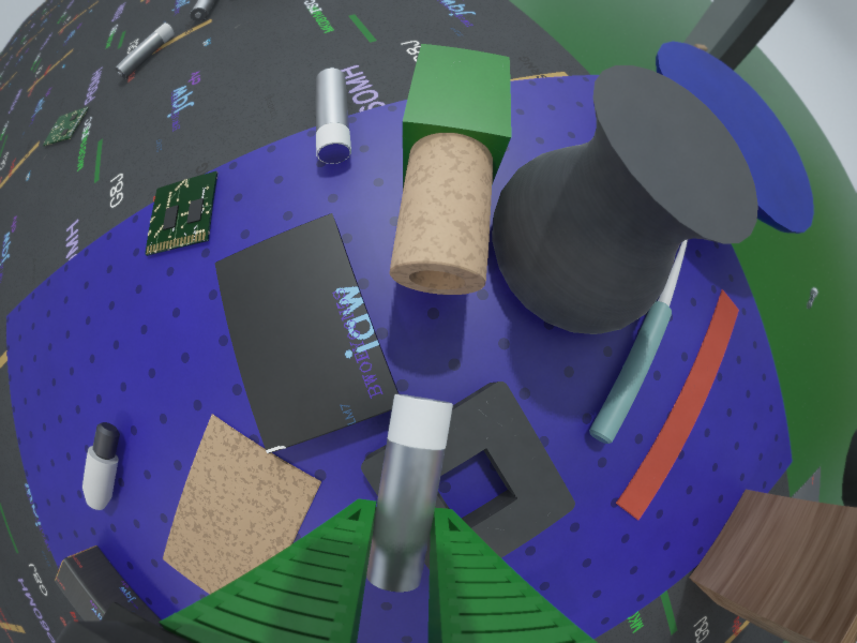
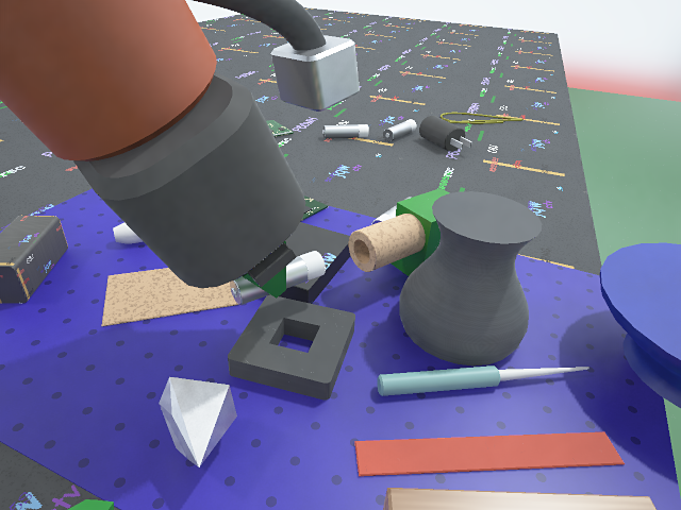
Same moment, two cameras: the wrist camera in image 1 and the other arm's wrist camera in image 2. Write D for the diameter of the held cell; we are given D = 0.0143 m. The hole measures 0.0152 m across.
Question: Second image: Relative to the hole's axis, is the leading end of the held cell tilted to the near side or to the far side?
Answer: Near side
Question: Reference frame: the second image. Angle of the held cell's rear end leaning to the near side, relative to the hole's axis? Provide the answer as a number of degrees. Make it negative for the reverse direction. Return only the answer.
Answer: -2
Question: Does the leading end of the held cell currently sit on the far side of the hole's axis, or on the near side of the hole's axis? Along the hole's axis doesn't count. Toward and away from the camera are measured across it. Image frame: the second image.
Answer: Near side
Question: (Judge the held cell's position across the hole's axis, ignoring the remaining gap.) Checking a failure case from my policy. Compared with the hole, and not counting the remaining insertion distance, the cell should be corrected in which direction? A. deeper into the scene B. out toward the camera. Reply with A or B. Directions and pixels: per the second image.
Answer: A
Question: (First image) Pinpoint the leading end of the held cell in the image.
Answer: (424, 398)
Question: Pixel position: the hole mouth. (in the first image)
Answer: (437, 280)
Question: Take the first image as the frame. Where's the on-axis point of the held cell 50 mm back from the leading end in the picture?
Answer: (393, 578)
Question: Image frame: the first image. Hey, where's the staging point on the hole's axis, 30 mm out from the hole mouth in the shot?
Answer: (423, 393)
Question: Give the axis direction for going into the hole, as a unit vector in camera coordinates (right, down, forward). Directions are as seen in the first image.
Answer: [0.12, -0.97, 0.20]
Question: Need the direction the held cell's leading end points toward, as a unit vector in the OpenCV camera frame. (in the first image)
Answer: [0.16, -0.97, 0.19]
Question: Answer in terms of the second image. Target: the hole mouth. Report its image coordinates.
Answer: (361, 251)
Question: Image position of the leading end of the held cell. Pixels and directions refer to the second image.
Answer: (318, 262)
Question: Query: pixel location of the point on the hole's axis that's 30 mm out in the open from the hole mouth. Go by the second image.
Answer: (320, 267)
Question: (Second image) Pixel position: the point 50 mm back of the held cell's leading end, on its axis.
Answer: (235, 292)
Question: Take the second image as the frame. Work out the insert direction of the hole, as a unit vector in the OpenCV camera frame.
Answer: [0.80, -0.30, 0.53]
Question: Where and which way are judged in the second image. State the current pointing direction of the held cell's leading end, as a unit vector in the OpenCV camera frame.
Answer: [0.82, -0.29, 0.49]
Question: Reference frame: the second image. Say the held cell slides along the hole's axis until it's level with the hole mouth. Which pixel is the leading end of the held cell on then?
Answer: (362, 246)
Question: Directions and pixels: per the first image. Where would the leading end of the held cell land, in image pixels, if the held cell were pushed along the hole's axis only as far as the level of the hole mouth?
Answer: (438, 276)
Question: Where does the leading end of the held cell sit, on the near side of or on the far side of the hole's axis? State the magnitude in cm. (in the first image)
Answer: Near side, 0.35 cm
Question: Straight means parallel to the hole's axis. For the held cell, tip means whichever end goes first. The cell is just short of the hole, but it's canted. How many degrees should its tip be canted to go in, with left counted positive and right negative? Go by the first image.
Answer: +3°
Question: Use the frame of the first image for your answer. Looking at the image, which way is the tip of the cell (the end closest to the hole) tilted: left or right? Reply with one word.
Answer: right
